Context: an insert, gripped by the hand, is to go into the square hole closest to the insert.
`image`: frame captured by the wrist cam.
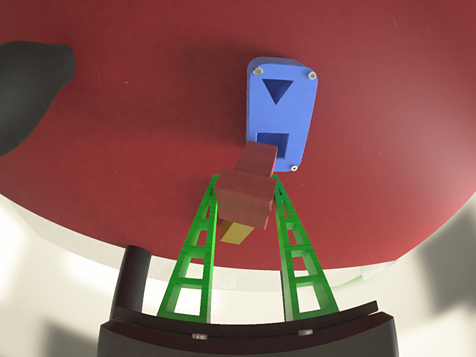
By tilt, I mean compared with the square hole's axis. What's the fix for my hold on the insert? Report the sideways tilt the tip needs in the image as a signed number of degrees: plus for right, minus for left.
-17.2°
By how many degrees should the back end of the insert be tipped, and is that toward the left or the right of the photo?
17.2°, toward the right.
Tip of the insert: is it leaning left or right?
Right.
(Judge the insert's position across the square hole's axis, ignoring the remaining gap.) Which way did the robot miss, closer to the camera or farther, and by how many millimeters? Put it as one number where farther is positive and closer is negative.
+3 mm
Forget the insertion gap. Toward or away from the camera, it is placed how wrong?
Too far away from the camera
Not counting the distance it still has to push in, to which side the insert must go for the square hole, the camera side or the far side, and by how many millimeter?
To the camera side, 3 mm.
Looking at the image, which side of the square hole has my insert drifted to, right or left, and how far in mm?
Left, 9 mm
